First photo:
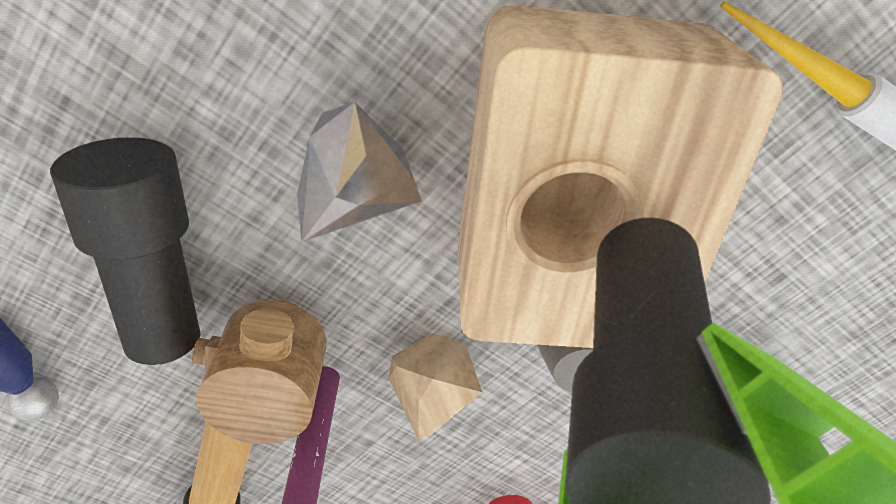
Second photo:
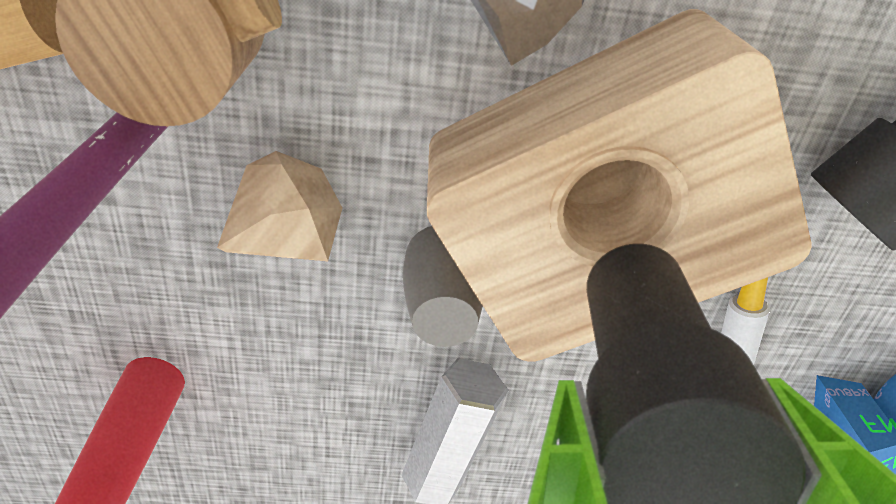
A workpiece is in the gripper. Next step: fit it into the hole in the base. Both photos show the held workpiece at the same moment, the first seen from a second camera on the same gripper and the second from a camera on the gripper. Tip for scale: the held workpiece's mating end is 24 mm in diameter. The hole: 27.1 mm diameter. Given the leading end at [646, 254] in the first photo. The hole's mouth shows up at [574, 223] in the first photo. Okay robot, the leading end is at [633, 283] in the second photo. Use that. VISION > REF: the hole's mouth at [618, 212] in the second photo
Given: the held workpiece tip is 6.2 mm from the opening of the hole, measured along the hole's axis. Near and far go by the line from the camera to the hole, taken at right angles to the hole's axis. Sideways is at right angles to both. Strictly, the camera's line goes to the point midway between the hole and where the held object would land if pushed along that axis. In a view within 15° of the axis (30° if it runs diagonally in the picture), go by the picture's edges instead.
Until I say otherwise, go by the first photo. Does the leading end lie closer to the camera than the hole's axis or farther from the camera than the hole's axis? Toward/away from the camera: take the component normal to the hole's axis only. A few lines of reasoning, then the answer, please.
The first photo: leading end at [646, 254], hole at [574, 223]
The second photo: leading end at [633, 283], hole at [618, 212]
Let g be the gap along the axis, d the offset away from the first photo's camera, and s the offset to the right in the first photo
s ≈ 13.3 mm
In the first photo it looks 12.8 mm out along the axis: 0.56 g + 0.82 d - 0.06 s = 12.8
In the second photo it looks -4.0 mm across the axis (right is positive): -0.87 d + 0.5 s = -4.0
Solving: g = 6.4 mm, d = 12.2 mm
Answer: farther
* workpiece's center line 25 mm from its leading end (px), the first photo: [651, 320]
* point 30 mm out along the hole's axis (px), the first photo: [600, 299]
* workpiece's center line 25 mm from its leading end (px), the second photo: [650, 334]
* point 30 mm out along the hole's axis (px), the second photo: [652, 287]
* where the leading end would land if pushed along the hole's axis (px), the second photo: [627, 268]
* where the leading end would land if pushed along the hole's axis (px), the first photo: [639, 240]
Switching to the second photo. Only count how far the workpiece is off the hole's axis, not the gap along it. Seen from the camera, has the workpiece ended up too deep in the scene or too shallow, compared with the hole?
Too deep
